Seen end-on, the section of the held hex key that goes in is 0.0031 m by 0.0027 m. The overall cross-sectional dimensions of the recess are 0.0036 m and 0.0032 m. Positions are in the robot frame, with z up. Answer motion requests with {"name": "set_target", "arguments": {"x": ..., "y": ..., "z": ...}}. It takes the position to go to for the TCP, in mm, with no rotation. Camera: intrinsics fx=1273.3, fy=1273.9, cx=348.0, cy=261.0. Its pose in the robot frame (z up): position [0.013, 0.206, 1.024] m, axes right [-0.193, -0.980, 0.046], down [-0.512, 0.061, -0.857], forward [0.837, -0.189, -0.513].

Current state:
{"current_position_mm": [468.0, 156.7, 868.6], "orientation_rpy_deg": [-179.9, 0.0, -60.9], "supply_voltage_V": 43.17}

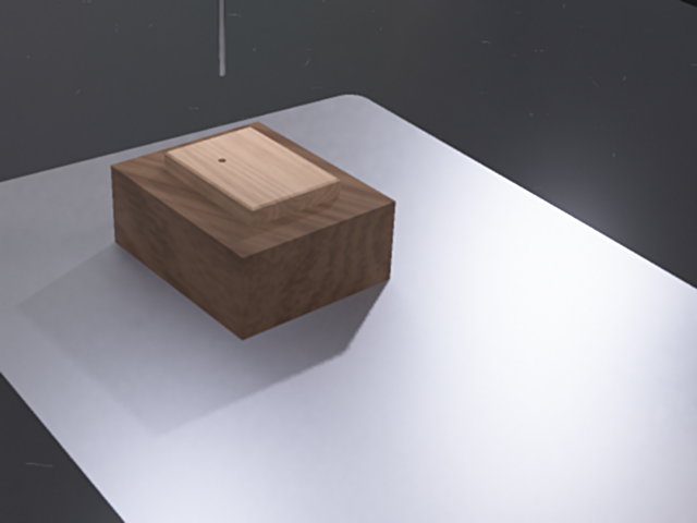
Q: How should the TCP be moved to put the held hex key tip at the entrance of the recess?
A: {"name": "set_target", "arguments": {"x": 467.4, "y": 156.8, "z": 832.2}}
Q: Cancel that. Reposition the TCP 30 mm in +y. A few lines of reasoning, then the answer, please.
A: Now at [468.0, 156.7, 868.6]
Move by [0.0, 30.0, 0.0]
x: 468.0 + 0.0 = 468.0
y: 156.7 + 30.0 = 186.7
z: 868.6 + 0.0 = 868.6
So: {"name": "set_target", "arguments": {"x": 468.0, "y": 186.7, "z": 868.6}}
